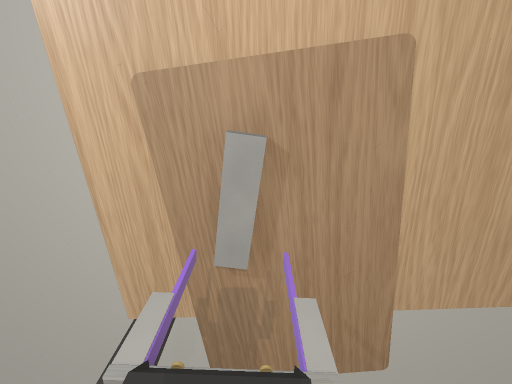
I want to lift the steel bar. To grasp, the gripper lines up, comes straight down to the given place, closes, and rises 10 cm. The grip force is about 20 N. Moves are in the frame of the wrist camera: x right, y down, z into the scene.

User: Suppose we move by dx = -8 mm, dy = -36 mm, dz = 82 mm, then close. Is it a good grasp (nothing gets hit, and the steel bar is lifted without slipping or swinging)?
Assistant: Yes.

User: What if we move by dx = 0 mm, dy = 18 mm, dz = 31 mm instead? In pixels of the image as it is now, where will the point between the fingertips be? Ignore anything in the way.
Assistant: [242, 265]

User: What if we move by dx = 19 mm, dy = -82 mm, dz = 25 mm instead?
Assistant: [262, 157]
